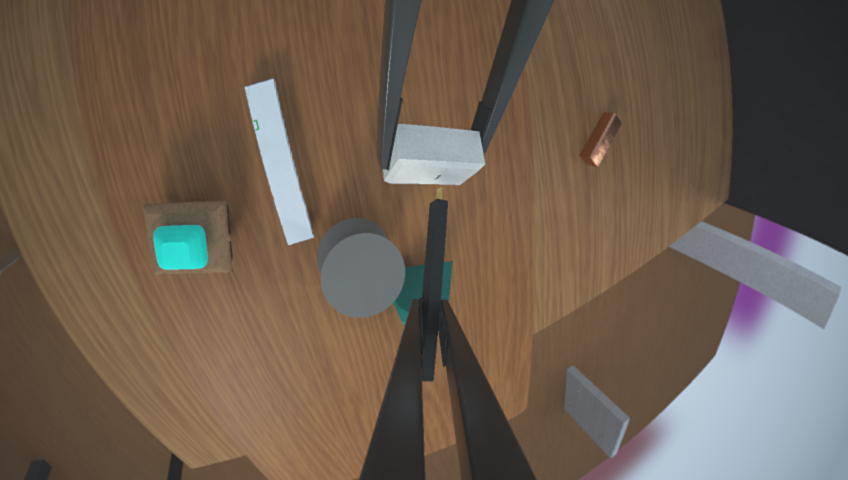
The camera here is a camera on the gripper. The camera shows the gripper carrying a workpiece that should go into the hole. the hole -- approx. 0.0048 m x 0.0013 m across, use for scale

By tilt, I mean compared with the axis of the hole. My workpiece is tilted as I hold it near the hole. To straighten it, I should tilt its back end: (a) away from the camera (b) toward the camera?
a
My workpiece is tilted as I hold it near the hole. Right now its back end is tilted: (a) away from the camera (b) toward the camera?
b
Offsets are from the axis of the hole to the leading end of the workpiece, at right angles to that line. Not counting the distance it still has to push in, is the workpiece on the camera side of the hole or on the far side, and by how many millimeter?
On the camera side, 2.9 mm.
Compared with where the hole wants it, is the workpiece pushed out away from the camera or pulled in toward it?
Pulled in
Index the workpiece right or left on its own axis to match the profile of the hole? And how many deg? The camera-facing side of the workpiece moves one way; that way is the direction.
Can't tell exactly from this view: somewhere between 22 deg left and 20 deg right. A closer look or another angle would help.
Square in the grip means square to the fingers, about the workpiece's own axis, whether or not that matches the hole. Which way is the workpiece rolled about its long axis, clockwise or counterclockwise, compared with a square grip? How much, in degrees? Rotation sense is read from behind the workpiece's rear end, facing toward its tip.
Hard to tell from this view: probably between 55 deg clockwise and 13 deg clockwise. A closer look or another angle would help.
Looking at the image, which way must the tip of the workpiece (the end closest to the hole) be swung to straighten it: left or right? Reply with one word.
left
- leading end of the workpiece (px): (439,188)
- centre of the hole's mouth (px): (437,177)
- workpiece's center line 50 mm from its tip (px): (429,323)
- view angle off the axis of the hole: 70 deg
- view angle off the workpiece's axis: 71 deg
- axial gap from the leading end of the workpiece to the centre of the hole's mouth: 5.8 mm
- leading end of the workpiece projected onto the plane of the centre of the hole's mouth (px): (437,174)
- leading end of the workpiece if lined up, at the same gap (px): (439,191)
